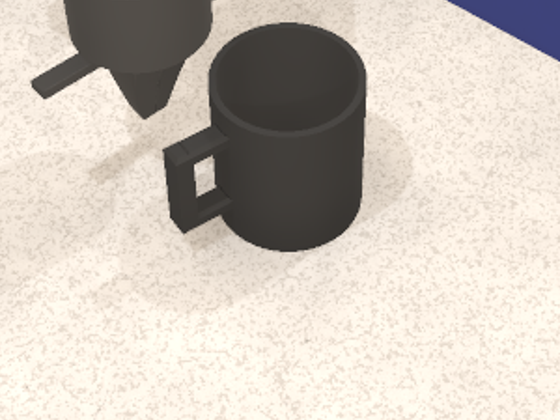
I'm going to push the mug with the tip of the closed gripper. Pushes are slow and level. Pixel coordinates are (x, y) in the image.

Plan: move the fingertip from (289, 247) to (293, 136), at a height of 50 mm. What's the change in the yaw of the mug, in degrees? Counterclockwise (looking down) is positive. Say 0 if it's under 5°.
32
